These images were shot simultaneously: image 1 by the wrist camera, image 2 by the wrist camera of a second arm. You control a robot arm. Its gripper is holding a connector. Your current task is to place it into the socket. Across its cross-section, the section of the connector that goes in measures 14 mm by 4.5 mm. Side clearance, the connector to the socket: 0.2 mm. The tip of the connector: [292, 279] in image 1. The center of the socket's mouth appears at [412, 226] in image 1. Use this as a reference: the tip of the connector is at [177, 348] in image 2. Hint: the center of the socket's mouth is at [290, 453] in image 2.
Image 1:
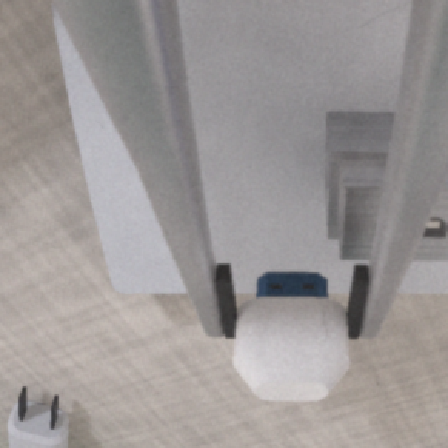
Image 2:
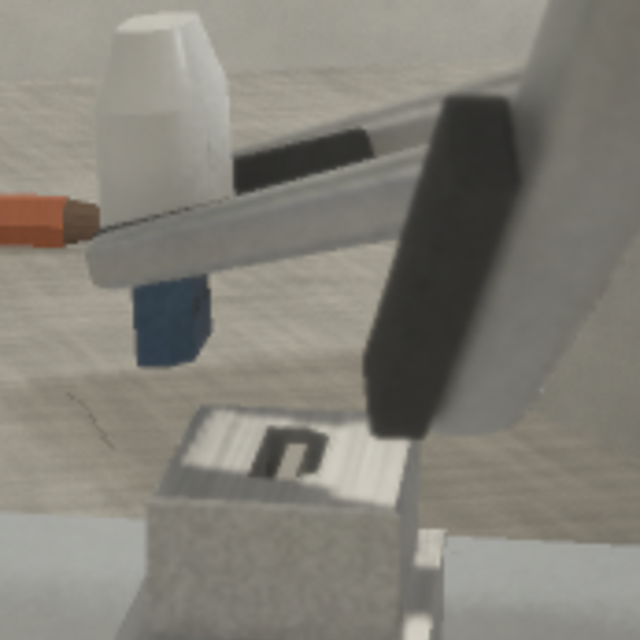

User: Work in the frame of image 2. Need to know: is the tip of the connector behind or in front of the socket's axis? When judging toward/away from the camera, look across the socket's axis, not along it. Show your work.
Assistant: Image 2: tip at [177, 348], socket at [290, 453]
Image 1: tip at [292, 279], socket at [412, 226]
Let g be the gap along the axis, d the offset away from image 2's camera, and s the offset to the right in image 2
s ≈ -8.8 mm
In image 2 it looks 8.4 mm out along the axis: 0.96 g + 0.27 d + 0.01 s = 8.4
In image 1 it looks -25.4 mm across the axis (right is positive): -0.98 d + 0.2 s = -25.4
Solving: g = 2.1 mm, d = 24.1 mm
=> behind
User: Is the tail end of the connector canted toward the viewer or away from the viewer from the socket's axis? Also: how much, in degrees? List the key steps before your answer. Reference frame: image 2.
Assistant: If it were straight, the connector would be seen about 77° from end-on
It's seen about 77° from end-on
Its tail end leans 77 - 77 = 0°
=> 0°
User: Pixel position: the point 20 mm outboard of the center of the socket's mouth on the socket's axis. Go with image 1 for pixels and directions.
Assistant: [429, 297]
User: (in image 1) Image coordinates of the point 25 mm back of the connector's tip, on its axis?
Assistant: [291, 382]
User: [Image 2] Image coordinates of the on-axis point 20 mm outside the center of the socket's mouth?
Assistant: [294, 185]
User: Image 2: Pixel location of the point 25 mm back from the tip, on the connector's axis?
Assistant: [158, 47]
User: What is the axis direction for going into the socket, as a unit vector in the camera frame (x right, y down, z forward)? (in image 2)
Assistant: [0.02, 0.98, 0.20]
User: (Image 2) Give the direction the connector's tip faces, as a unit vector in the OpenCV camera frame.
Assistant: [0.08, 0.98, 0.19]
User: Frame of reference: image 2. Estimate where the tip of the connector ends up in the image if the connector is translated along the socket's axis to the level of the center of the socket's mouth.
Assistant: [177, 372]
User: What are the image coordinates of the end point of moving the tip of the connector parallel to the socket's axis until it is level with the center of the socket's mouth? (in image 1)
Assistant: [292, 272]
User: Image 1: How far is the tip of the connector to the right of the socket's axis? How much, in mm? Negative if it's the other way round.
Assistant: -24.4
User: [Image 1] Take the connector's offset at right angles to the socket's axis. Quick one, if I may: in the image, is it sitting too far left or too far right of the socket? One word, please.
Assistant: left
